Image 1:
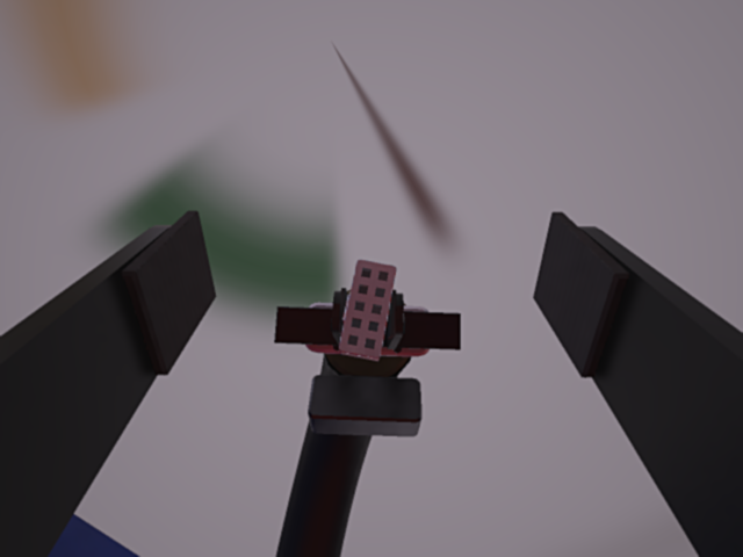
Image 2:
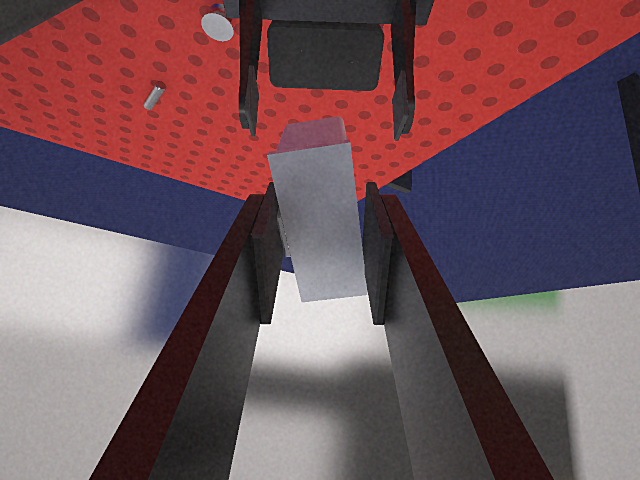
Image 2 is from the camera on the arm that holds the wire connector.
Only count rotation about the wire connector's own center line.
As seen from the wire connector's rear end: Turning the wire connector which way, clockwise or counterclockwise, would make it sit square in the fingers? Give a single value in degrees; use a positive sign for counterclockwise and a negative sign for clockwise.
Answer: -9
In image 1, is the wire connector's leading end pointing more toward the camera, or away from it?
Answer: toward
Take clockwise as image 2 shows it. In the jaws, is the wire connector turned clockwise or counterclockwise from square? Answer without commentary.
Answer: counterclockwise
